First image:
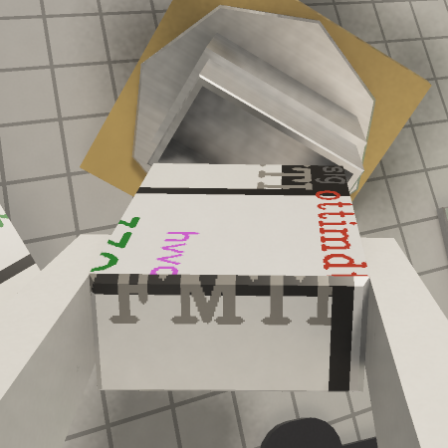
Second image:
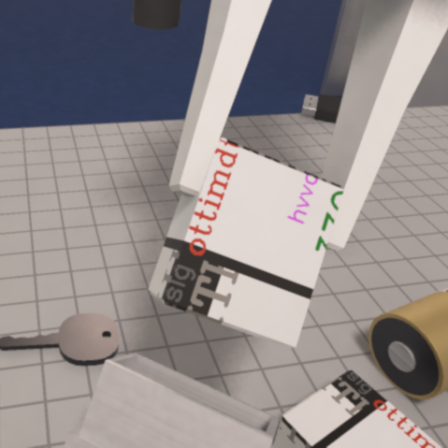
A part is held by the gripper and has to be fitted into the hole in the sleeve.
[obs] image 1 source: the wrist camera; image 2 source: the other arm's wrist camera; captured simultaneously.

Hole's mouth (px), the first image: (256, 167)
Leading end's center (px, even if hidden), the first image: (248, 205)
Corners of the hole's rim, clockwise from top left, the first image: (202, 85), (353, 173), (306, 244), (157, 161)
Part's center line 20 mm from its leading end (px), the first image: (242, 253)
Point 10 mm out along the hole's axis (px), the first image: (253, 184)
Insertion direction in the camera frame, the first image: [-0.01, -0.27, 0.96]
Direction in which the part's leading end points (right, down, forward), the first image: [-0.01, -0.27, 0.96]
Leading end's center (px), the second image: (217, 320)
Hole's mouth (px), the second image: (194, 389)
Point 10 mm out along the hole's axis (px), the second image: (207, 350)
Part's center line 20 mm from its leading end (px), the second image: (241, 247)
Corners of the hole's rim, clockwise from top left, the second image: (114, 361), (138, 355), (272, 416), (265, 432)
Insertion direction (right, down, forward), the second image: [-0.34, 0.93, -0.14]
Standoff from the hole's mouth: 18.1 mm
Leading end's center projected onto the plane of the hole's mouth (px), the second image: (195, 388)
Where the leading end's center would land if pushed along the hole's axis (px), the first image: (253, 173)

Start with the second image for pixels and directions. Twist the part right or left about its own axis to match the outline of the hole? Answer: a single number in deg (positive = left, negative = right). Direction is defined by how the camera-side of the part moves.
30

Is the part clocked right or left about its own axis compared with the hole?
Right

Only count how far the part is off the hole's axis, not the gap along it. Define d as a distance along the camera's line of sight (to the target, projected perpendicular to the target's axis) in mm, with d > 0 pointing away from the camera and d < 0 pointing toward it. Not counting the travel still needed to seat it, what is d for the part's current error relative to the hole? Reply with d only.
1.4

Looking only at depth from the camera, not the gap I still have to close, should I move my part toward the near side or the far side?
Toward the near side.

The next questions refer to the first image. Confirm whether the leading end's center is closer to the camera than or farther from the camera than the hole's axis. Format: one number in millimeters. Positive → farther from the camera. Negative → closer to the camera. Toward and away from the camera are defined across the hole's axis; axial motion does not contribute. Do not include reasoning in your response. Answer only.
1.3

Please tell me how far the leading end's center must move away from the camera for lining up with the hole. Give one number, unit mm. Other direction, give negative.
-1.3
